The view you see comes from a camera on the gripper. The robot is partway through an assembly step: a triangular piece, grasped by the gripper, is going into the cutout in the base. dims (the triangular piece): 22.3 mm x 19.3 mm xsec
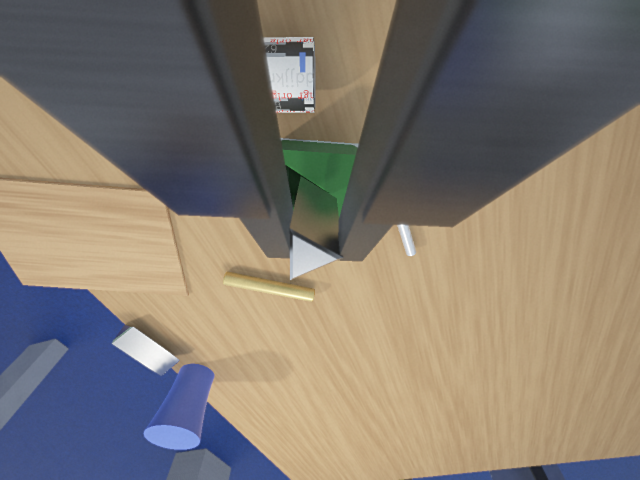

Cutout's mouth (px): (298, 190)
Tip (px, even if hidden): (312, 196)
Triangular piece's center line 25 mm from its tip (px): (311, 216)
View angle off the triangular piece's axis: 21 deg
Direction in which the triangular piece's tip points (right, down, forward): [0.01, -0.49, 0.87]
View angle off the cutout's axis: 18 deg
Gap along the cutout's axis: 7 mm
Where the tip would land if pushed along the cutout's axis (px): (313, 192)

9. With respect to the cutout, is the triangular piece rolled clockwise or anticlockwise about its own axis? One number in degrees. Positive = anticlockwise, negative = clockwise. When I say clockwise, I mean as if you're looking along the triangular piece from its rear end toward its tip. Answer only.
+1

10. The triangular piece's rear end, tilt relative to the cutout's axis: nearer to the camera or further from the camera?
Further

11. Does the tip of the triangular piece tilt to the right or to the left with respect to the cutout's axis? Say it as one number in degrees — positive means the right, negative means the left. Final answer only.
0
